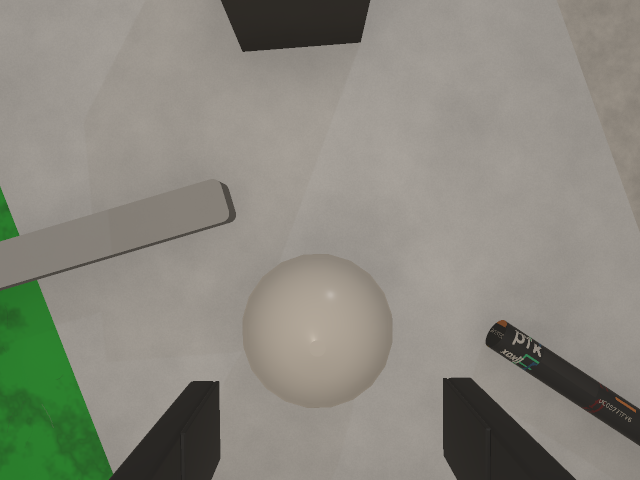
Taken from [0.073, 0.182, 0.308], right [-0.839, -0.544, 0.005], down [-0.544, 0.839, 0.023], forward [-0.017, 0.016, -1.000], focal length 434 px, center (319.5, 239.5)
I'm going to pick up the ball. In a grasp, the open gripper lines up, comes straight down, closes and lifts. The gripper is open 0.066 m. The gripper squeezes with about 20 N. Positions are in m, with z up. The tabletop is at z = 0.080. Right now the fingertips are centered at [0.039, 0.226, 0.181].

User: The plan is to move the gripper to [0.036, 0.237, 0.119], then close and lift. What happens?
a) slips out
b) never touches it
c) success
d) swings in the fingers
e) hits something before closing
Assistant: c

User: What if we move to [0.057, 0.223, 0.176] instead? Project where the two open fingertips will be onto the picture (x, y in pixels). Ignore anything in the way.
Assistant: [180, 371] and [396, 368]

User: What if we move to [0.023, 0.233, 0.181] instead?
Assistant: [251, 466] and [473, 463]
